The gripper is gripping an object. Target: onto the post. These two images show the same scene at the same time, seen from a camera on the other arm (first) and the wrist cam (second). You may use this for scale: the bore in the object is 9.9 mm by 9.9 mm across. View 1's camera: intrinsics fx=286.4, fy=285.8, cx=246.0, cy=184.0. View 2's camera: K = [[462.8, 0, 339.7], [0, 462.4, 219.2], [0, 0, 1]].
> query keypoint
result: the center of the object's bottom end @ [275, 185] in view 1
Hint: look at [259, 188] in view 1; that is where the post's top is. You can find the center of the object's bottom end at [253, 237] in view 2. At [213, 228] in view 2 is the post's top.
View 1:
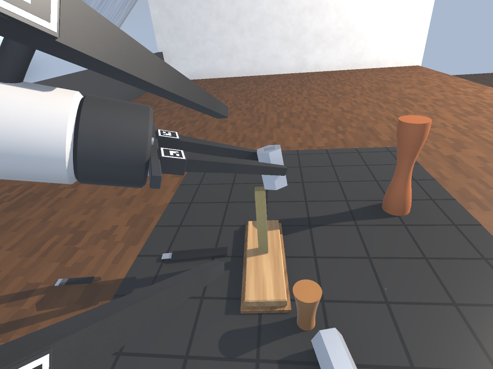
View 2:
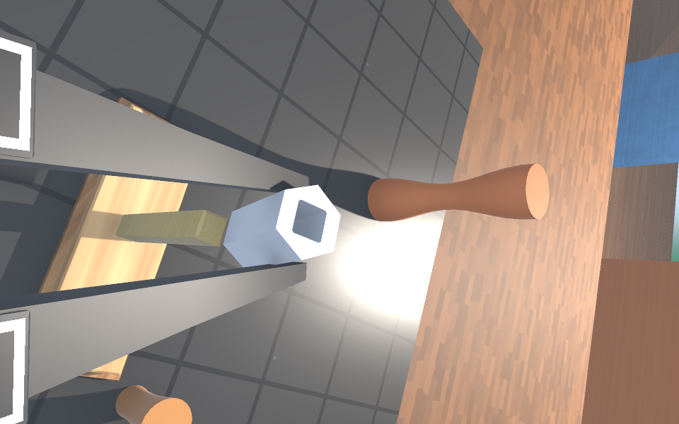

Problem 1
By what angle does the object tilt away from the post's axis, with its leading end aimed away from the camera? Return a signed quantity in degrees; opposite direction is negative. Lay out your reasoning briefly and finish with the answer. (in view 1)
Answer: Leading end at [275, 185]
30 mm back along its center line: [269, 152]
If it were straight, that would be at [275, 153]
The difference has a component of 1.5 px farther from the camera
At about 0.47 px/mm, that's 1.5 / 0.47 = 3.2 mm
Its back end leans asin(3.2 / 30) = 6° that way, so its leading end points closer to the camera
Answer: -6

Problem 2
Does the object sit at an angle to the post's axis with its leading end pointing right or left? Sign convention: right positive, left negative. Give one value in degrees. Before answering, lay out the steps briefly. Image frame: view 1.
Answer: Leading end at [275, 185]
30 mm back along its center line: [269, 152]
If it were straight, that would be at [275, 153]
The difference has a component of 5.4 px left
At about 1.21 px/mm, that's 5.4 / 1.21 = 4.5 mm
Its back end leans asin(4.5 / 30) = 9° that way, so its leading end points right
Answer: 9

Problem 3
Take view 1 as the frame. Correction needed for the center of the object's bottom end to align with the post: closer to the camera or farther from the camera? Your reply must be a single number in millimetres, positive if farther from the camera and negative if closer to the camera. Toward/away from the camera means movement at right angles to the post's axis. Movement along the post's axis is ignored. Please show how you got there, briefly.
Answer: View 1: leading end at [275, 185], post at [259, 188]
View 2: leading end at [253, 237], post at [213, 228]
Let g be the gap along the axis, d the offset away from view 1's camera, and s the offset to the right in view 1
s ≈ 14.0 mm
In view 1 it looks 2.5 mm out along the axis: 0.87 g + 0.5 d - 0.02 s = 2.5
In view 2 it looks 3.2 mm across the axis (down is positive): -0.94 d + 0.35 s = 3.2
Solving: g = 2.2 mm, d = 1.8 mm
Answer: -1.8

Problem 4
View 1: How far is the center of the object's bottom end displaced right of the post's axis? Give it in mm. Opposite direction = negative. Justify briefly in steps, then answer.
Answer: Leading end at [275, 185], post at [259, 188]
Gap along the axis ≈ 2.1 mm
Pushed straight on, it lands at [275, 187]
Its miss has a component of 16.0 px right
Scale that way ≈ 1.14 px/mm
Offset = 16.0 / 1.14 = 14.0 mm
Answer: 14.0
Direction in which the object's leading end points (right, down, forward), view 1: [0.22, 0.90, 0.37]
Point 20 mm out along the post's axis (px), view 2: [248, 228]
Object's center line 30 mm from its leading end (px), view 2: [303, 223]
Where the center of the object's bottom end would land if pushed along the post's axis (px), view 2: [250, 237]
